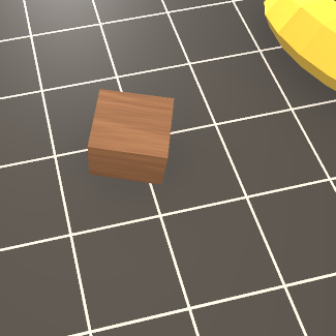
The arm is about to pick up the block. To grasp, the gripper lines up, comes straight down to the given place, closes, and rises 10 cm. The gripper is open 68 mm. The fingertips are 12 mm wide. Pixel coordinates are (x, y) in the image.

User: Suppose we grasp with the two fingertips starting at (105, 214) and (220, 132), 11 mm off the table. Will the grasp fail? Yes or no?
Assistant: Yes
